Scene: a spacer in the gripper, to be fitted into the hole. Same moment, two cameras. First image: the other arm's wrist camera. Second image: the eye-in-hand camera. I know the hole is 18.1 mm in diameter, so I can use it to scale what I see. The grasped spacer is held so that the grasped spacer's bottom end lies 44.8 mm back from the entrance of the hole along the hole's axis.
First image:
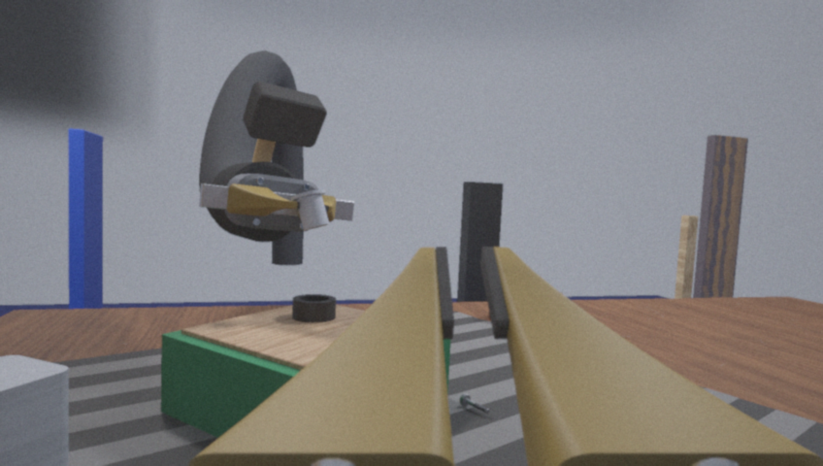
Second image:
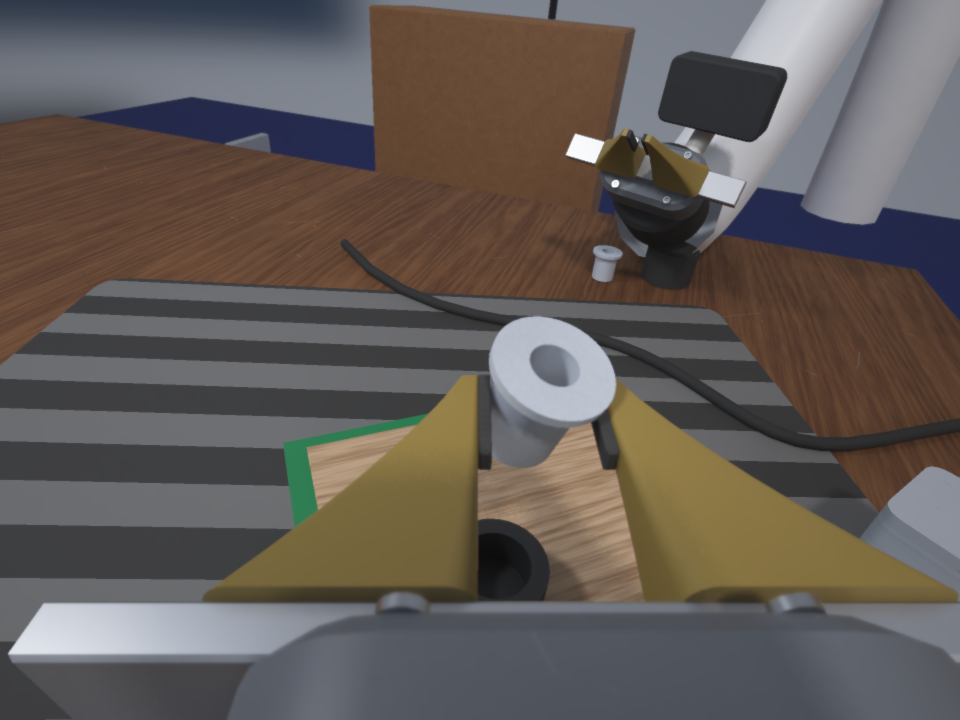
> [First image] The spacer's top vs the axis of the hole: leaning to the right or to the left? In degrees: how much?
left, 16°

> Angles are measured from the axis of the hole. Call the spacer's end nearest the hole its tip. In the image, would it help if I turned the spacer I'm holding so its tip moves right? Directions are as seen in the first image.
No

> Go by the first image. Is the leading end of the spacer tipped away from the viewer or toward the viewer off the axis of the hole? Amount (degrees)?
toward, 9°

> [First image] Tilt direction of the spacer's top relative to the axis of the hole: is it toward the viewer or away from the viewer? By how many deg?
away, 9°

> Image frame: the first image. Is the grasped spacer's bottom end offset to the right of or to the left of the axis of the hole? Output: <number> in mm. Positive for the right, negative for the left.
-0.3
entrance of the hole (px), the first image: (314, 298)
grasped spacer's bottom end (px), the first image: (316, 227)
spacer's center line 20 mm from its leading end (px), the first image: (308, 196)
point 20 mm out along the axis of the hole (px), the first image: (315, 266)
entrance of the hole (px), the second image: (494, 563)
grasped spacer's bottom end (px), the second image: (515, 430)
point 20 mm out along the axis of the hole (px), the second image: (502, 510)
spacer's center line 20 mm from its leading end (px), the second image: (552, 369)
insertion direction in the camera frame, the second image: [-0.07, 0.81, 0.57]
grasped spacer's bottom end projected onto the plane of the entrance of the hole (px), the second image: (495, 566)
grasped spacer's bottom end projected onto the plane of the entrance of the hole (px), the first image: (314, 298)
